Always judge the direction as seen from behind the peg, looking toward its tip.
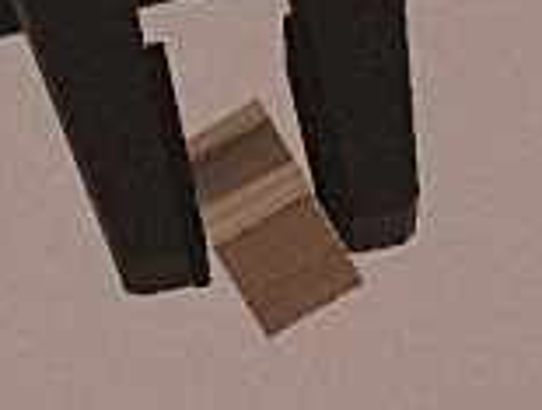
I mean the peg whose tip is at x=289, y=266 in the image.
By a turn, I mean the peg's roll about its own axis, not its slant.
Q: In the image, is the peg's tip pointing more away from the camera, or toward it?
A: toward

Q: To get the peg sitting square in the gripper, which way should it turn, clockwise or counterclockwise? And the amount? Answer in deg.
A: 20° counterclockwise

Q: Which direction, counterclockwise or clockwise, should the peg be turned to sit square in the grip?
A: counterclockwise
